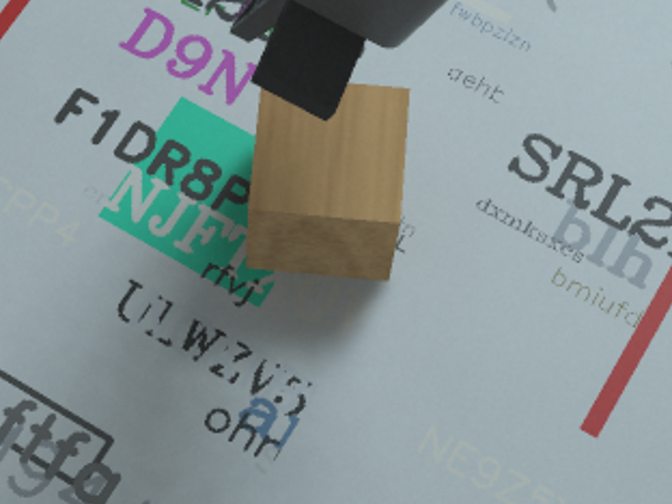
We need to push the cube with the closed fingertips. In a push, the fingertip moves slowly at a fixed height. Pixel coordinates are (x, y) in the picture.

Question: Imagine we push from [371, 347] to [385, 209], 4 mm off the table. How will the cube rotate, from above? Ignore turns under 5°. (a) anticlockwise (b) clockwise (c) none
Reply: a
